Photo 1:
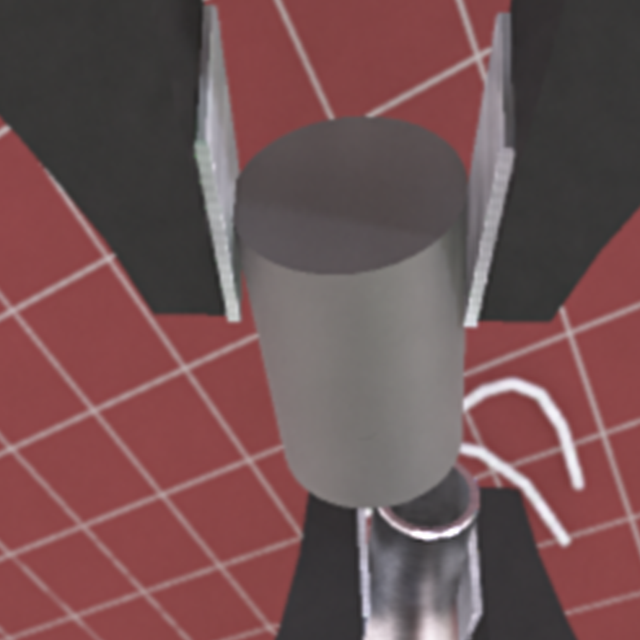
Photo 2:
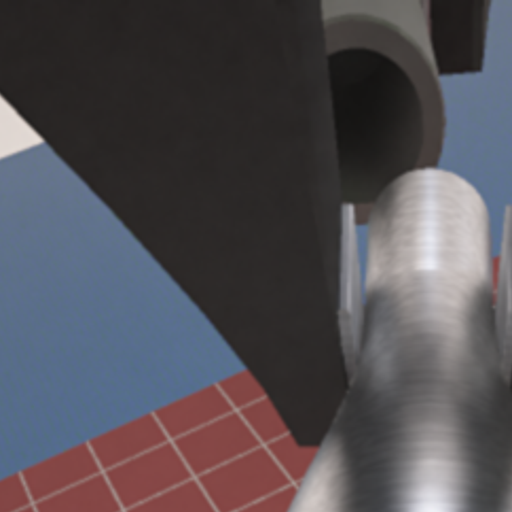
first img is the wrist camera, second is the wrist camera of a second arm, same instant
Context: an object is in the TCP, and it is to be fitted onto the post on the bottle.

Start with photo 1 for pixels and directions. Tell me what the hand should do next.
Swing the object's tail end 8.3° to the right, pivoting on its leading end. Move the object 7 mm to the right and 4 mm further from the camera. Then push it straight on.
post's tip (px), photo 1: (427, 492)
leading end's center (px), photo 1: (372, 438)
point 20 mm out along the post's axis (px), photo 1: (452, 360)
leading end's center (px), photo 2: (358, 132)
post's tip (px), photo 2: (429, 235)
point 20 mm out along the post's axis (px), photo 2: (429, 117)
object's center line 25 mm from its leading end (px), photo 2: (335, 4)
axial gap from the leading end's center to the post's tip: 12 mm
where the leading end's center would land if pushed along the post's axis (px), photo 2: (354, 207)
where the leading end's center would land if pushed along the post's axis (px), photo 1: (365, 511)
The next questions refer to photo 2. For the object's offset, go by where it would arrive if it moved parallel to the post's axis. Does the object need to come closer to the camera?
No.
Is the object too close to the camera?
Yes.
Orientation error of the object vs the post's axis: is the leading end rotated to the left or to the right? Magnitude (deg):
right, 8.2°
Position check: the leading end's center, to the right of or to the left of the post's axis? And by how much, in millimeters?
left, 8 mm
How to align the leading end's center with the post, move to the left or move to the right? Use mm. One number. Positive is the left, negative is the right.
-8
